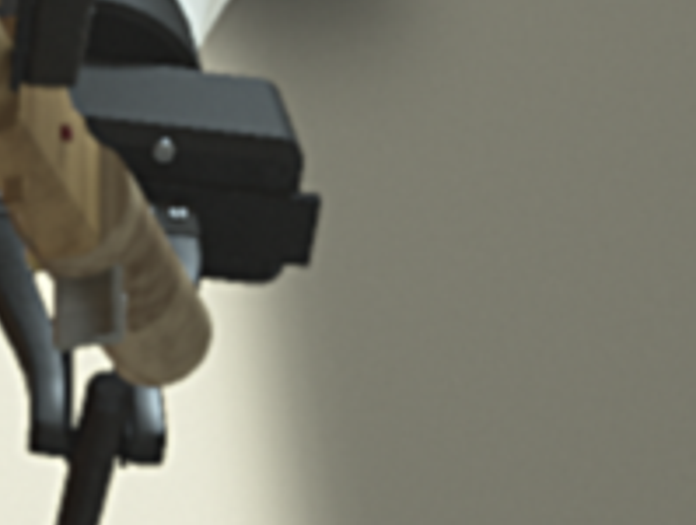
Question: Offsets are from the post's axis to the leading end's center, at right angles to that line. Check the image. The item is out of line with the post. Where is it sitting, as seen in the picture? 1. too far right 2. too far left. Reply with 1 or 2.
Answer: 1

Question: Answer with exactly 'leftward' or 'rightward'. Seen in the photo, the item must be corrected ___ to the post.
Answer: leftward

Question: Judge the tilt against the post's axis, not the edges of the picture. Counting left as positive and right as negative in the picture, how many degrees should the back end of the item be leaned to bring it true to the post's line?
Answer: -21°

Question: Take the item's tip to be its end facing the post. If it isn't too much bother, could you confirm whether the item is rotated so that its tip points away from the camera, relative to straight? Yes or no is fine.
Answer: Yes

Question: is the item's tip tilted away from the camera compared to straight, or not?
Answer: yes

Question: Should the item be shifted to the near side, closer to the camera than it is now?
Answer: Yes

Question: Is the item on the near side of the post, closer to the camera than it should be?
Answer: No

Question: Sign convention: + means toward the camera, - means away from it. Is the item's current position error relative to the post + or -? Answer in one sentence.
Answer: The error is -.
